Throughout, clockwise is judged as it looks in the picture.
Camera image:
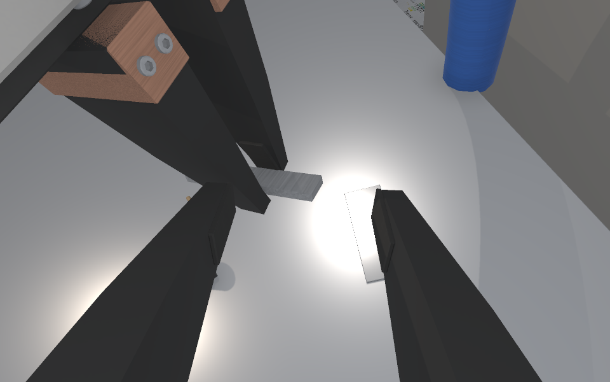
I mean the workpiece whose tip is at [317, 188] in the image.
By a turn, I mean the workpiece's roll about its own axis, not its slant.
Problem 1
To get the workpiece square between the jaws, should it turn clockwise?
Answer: No

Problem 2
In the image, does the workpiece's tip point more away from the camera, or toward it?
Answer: Toward

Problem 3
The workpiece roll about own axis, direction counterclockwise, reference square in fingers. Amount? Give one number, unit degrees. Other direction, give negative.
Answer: -21
